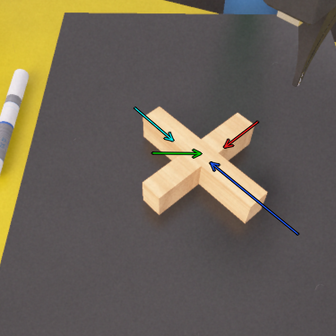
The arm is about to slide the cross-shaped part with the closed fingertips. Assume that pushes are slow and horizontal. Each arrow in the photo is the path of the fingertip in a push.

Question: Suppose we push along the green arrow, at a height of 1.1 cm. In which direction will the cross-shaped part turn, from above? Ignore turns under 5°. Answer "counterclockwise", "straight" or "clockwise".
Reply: clockwise
